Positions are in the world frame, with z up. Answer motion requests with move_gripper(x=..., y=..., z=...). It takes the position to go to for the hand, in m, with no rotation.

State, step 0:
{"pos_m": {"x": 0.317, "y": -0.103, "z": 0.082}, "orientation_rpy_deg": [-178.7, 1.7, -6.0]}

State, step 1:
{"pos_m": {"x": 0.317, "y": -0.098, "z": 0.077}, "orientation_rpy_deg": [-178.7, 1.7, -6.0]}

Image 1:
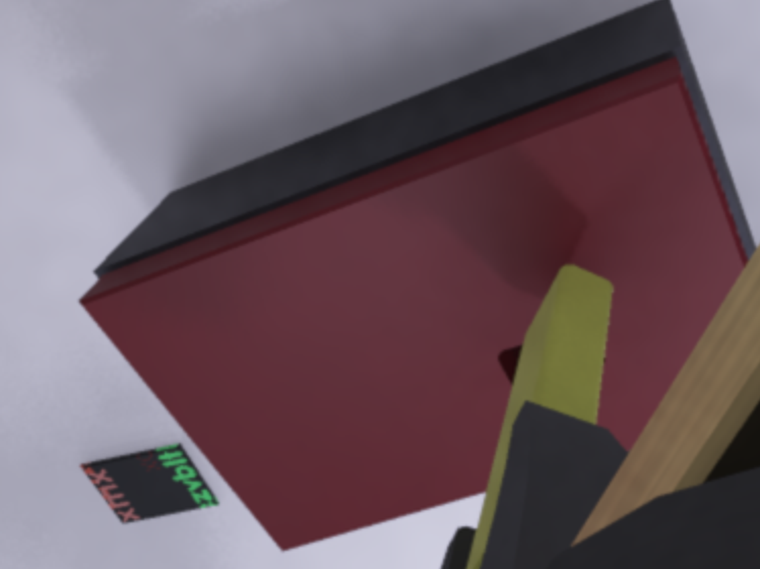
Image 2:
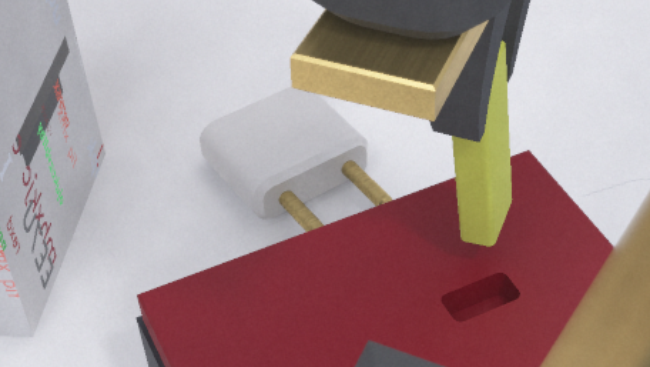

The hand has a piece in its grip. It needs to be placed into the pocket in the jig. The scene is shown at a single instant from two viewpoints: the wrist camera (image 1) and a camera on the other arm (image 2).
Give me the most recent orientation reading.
[-178.7, 1.7, -6.0]

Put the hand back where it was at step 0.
move_gripper(x=0.317, y=-0.103, z=0.082)

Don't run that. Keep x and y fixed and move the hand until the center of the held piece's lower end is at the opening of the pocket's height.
move_gripper(x=0.317, y=-0.098, z=0.069)
